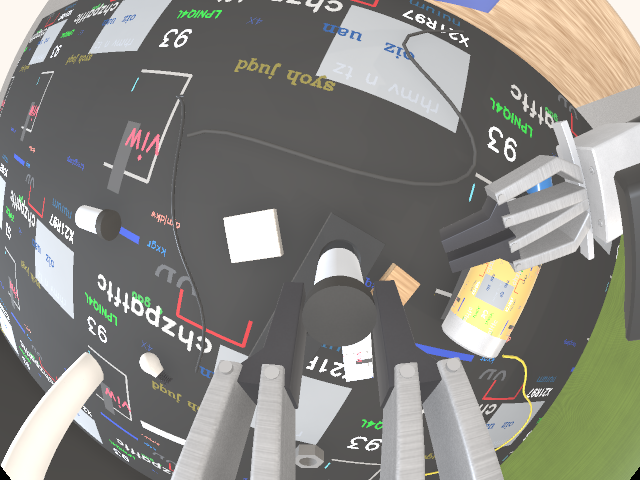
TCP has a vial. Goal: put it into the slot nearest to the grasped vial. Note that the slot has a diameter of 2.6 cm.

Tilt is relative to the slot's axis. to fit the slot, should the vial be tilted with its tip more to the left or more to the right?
left
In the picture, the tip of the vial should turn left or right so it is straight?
left
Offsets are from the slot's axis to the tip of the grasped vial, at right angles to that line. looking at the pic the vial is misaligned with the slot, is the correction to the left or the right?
to the right
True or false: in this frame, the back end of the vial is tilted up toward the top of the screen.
False
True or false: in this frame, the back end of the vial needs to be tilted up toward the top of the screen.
True
